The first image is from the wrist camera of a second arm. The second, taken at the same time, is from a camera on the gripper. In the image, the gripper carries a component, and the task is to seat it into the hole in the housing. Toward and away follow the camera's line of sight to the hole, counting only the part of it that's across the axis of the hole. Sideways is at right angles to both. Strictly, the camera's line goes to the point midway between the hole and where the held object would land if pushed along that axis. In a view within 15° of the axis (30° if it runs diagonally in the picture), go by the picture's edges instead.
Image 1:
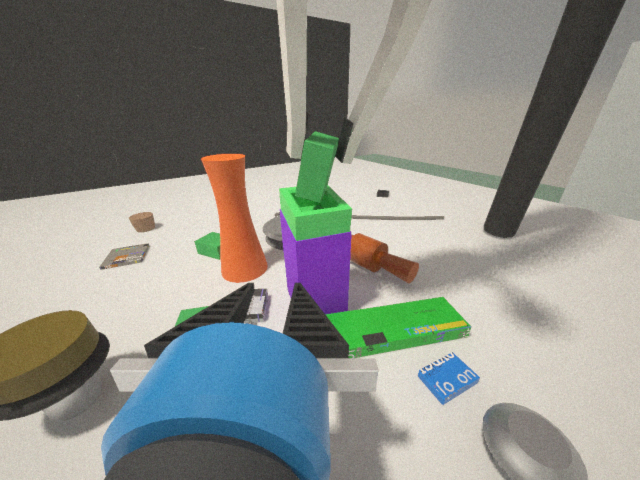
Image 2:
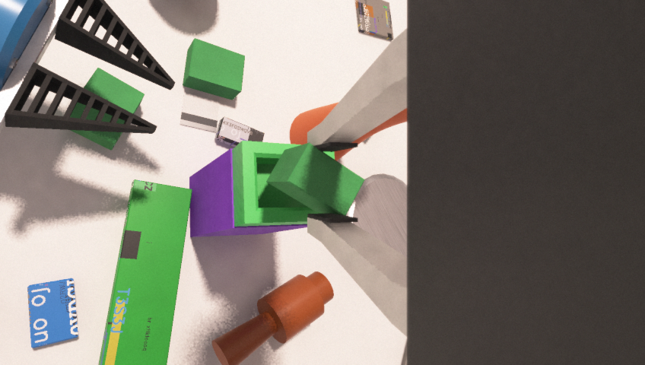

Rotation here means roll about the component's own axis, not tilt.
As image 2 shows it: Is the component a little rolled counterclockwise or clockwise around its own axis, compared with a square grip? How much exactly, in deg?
Clockwise, 31 degrees

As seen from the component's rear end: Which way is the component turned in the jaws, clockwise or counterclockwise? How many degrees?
Clockwise, 31 degrees

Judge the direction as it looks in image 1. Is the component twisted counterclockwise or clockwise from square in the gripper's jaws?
Clockwise
